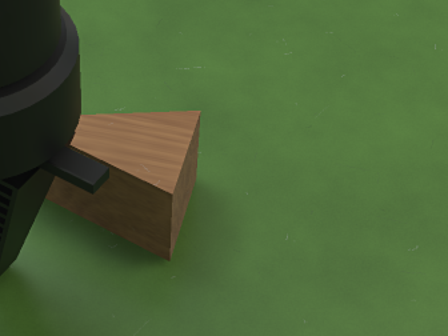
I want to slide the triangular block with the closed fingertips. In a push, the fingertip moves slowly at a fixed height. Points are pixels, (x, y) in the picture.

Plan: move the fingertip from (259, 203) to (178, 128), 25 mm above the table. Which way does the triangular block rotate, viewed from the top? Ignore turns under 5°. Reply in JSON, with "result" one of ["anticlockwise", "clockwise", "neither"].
{"result": "anticlockwise"}
